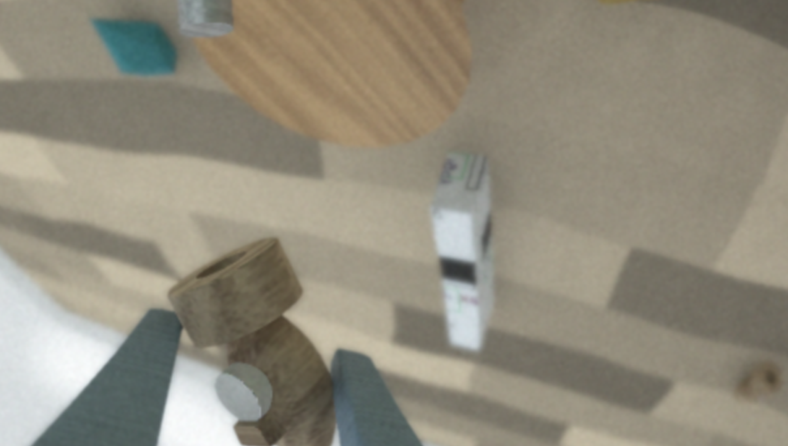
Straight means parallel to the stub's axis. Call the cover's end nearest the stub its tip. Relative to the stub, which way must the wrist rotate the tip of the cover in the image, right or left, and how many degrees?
Right, 23 degrees

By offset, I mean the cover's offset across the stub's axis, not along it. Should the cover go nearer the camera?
Yes

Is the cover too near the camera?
No

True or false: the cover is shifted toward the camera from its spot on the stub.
False

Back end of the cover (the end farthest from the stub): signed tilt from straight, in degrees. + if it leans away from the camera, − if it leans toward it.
2°

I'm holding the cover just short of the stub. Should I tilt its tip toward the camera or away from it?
Away from the camera.
